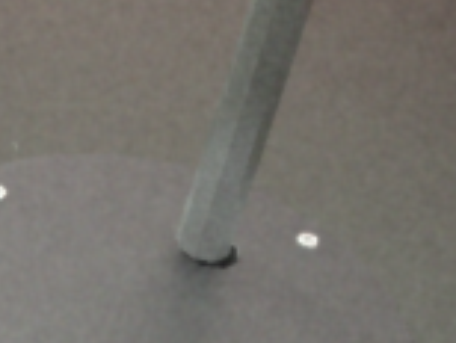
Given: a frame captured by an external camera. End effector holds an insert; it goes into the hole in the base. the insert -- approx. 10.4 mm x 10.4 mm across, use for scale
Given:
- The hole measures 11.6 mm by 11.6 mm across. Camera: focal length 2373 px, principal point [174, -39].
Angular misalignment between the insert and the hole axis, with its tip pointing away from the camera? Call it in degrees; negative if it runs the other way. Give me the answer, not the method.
0
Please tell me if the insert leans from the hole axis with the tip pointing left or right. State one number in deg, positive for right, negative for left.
-1
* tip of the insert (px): [202, 244]
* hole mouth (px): [209, 248]
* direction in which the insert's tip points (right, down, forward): [-0.25, 0.85, 0.45]
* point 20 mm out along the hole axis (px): [235, 166]
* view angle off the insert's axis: 57°
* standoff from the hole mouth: 2 mm
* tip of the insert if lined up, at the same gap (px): [212, 241]
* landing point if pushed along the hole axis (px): [200, 251]
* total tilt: 1°
